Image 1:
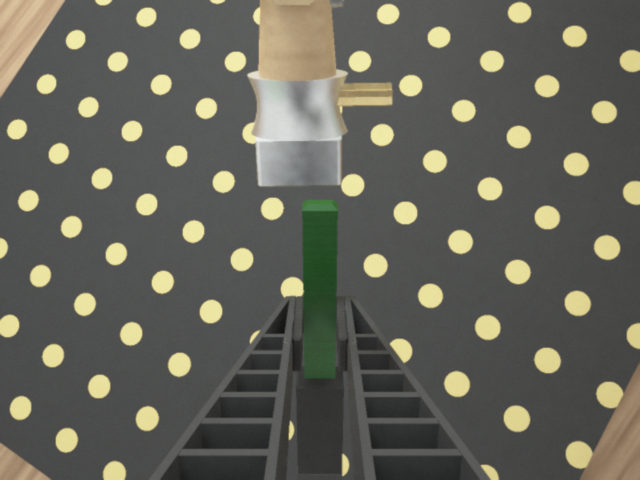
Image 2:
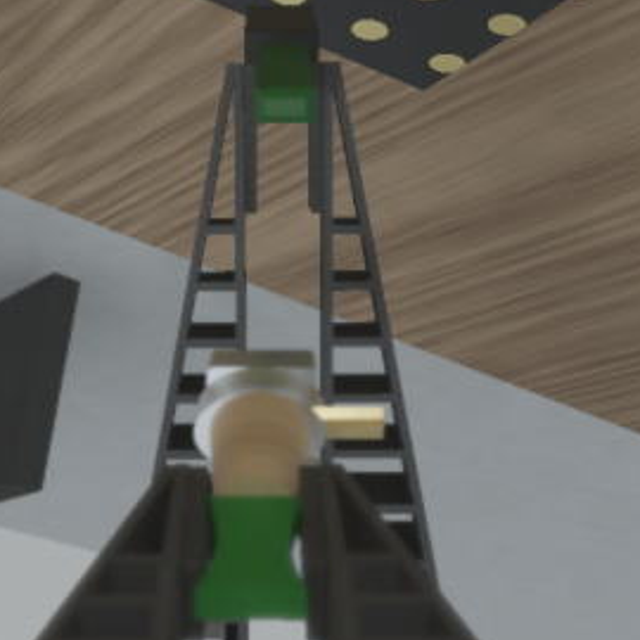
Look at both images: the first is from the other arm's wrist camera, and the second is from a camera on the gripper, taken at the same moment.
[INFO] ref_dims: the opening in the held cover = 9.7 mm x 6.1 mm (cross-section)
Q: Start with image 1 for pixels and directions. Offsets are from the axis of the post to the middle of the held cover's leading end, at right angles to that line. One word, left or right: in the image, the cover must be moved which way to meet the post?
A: right
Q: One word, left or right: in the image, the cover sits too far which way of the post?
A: left
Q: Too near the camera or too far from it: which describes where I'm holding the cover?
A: Too near the camera.
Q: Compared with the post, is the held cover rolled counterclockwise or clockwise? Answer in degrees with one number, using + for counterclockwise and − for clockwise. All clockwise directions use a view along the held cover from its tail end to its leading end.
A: 0.0
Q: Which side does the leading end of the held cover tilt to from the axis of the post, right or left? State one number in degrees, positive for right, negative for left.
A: 0.8
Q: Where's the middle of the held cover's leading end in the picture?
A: [300, 175]
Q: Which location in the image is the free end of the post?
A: [319, 201]
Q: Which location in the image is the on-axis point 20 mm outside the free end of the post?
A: [319, 124]
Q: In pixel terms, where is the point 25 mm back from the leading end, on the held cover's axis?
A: [296, 35]
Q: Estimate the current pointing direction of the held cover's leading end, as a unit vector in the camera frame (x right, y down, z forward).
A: [0.01, 0.90, 0.44]
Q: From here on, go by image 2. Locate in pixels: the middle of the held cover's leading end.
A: [262, 386]
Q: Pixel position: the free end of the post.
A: [285, 107]
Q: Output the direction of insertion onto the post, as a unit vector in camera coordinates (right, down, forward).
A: [0.03, -0.31, 0.95]
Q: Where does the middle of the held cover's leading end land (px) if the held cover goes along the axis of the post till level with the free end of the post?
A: [262, 340]
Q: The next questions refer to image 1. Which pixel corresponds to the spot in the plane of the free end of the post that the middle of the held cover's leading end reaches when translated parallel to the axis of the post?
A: [302, 274]
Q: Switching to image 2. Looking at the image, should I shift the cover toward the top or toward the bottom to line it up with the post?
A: Shift it toward the top of the image.
